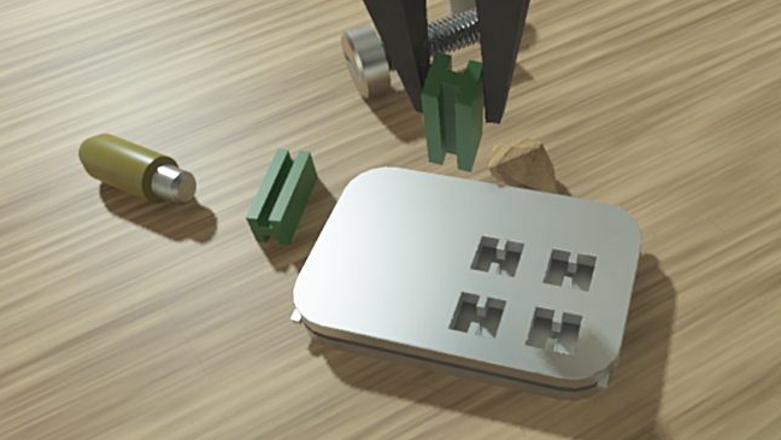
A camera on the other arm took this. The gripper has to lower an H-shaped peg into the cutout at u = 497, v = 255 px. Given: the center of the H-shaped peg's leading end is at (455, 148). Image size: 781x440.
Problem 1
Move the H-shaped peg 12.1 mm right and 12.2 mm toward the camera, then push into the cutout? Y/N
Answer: No. Swing the H-shaped peg's tail end 2.2° left and 19.9° away from the camera, pivoting on its tip. Then make that move, and push it straight in.
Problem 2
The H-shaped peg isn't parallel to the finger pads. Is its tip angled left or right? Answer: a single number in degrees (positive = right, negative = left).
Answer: -8.1
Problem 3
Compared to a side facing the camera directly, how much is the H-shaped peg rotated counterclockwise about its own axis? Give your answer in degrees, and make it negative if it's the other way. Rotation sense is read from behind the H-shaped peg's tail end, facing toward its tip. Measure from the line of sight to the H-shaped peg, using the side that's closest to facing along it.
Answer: -17.3
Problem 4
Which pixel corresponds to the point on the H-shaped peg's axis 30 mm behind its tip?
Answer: (453, 97)
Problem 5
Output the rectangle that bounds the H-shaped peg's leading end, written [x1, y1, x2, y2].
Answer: [430, 127, 481, 170]
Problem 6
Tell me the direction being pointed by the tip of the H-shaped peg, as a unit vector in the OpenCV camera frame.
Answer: [-0.01, 0.26, 0.97]
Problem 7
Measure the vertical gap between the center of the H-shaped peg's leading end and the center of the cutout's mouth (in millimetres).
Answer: 41.1 mm
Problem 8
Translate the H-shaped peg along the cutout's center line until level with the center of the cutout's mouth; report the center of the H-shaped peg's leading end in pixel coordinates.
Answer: (463, 232)
